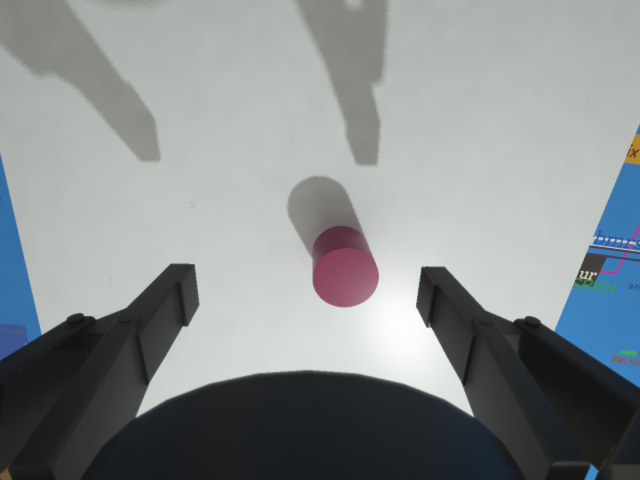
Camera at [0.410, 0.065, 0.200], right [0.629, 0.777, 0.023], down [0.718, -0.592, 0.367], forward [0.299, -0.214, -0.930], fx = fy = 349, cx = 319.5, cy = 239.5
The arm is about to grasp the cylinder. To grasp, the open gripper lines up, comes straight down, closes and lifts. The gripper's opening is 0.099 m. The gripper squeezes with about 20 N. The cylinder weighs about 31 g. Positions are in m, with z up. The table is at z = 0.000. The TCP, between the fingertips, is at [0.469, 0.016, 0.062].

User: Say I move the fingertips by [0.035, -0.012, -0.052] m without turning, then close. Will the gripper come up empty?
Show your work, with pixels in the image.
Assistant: Open fingertips: [251, 292] and [409, 294]
Their height above the table: 0.009 m
Way in: clear.
The fingers overlap it by 0.025 m from their tips.
They only catch its edge, so the first finger pushes it aside.
Answer: Yes

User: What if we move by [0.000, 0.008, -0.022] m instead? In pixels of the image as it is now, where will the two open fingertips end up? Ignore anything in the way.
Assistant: [222, 254] and [418, 256]

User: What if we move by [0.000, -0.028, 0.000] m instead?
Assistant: [155, 318] and [369, 319]

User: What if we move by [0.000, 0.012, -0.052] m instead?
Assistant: [240, 229] and [410, 231]

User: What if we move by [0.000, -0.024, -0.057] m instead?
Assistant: [198, 261] and [359, 263]

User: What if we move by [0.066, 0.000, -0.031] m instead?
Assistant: [297, 336] and [464, 337]

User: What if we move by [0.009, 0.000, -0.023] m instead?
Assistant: [224, 275] and [415, 277]

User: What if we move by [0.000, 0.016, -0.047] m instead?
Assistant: [242, 228] and [417, 231]

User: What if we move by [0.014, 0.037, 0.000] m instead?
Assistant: [281, 259] and [505, 261]
